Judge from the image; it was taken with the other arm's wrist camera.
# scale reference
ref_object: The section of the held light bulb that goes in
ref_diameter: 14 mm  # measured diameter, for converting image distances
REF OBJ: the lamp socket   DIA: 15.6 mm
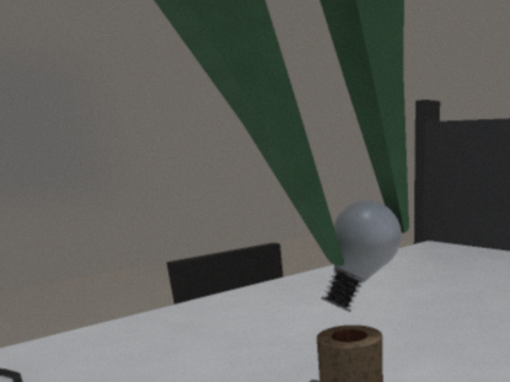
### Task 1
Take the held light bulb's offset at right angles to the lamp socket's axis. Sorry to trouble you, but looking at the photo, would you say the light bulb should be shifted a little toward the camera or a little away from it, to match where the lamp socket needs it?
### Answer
away

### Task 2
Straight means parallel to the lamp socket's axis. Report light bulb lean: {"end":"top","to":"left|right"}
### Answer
{"end":"top","to":"right"}

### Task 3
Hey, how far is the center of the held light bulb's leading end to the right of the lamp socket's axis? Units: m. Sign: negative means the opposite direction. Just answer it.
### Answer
-0.005

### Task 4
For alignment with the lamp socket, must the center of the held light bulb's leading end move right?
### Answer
Yes

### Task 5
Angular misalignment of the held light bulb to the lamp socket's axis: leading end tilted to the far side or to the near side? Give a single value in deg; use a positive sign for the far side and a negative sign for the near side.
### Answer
-17

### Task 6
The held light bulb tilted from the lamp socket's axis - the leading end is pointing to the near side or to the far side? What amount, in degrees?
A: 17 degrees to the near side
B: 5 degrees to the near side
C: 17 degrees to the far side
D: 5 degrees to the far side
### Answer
A

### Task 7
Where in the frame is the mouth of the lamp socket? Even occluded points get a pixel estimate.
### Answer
[349, 335]

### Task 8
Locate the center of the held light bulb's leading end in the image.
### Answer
[335, 305]

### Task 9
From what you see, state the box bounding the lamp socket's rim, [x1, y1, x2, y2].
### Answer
[331, 329, 367, 342]

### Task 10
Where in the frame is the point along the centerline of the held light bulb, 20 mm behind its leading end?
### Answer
[355, 260]

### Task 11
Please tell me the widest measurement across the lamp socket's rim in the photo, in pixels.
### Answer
37 px

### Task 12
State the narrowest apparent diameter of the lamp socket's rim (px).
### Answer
13 px

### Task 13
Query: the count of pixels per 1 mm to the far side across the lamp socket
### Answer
0.8

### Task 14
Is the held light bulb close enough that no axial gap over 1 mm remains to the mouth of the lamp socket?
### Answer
No

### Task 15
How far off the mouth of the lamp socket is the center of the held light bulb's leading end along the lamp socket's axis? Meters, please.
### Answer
0.014 m

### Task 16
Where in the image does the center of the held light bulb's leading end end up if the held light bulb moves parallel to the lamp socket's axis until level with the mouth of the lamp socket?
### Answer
[337, 338]

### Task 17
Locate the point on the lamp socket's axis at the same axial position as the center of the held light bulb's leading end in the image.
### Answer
[348, 303]

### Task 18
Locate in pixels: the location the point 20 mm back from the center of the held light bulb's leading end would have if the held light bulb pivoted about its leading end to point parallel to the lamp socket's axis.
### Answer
[332, 256]
